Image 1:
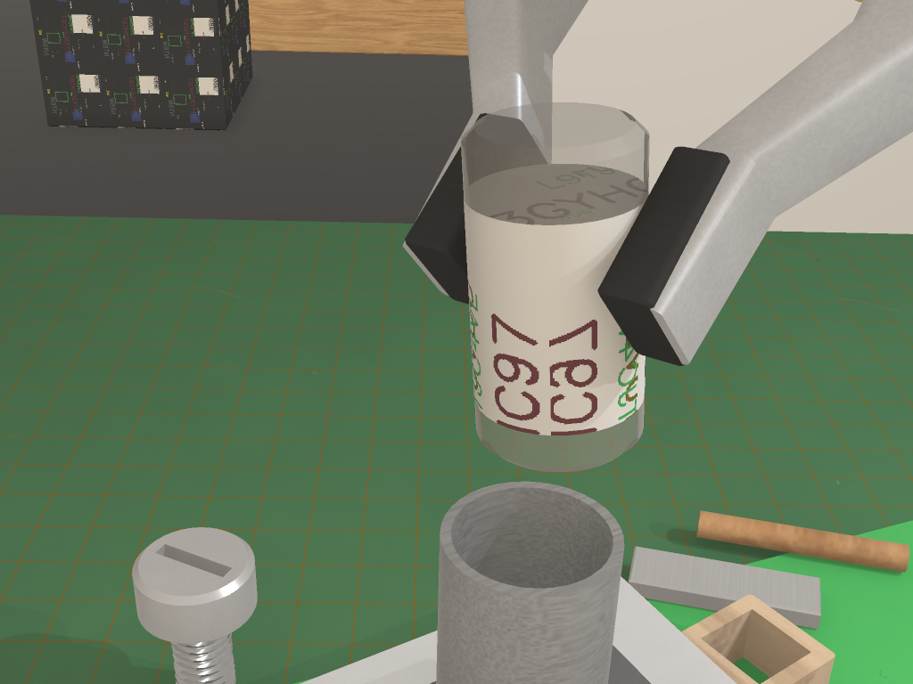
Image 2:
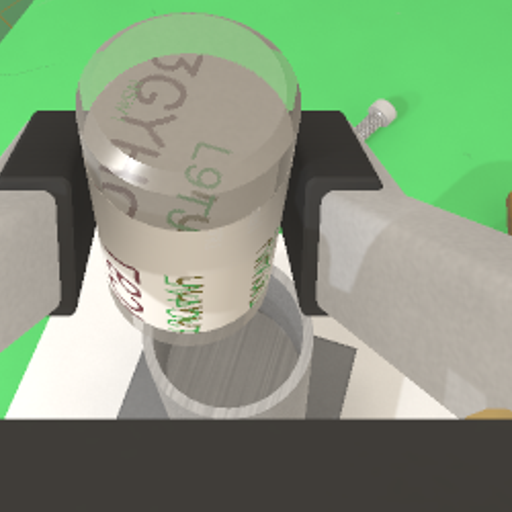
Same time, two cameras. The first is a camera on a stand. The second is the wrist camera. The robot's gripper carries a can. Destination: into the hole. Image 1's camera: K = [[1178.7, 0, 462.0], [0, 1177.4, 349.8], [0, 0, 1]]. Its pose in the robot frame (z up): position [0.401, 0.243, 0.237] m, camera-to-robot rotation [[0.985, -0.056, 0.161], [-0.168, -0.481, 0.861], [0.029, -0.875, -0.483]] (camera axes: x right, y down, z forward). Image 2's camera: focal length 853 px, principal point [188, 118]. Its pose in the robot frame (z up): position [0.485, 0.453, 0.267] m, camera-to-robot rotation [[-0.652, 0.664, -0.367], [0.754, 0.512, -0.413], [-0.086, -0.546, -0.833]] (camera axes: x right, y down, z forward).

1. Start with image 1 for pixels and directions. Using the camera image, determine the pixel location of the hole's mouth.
[531, 534]
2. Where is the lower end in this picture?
[559, 433]
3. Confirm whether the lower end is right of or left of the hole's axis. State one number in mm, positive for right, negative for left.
3.5
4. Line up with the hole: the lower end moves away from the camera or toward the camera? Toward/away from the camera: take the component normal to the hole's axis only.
away
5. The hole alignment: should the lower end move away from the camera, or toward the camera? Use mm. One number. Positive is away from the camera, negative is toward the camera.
4.7
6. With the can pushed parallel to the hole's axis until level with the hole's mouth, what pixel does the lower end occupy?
[549, 552]
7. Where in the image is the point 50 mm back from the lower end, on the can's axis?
[554, 148]
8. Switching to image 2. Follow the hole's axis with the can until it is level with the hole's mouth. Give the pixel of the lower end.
[199, 322]
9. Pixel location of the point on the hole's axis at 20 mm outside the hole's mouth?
[221, 293]
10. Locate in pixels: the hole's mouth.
[227, 331]
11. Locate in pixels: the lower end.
[188, 271]
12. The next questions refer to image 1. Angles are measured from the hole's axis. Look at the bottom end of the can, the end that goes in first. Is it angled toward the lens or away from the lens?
toward
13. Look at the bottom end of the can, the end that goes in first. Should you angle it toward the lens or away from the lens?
away
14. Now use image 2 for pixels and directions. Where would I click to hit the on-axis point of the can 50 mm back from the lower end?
[188, 105]
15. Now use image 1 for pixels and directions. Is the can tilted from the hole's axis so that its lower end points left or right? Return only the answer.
right
